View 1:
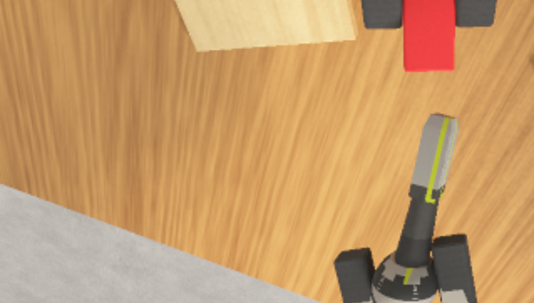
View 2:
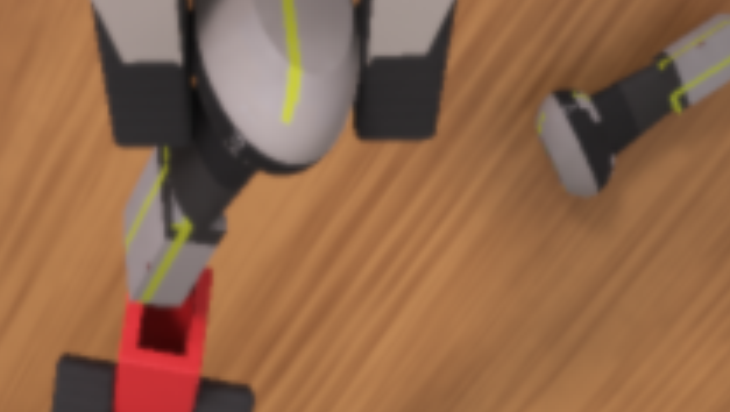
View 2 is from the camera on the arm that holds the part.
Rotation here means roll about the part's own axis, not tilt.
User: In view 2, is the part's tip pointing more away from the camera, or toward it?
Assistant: away
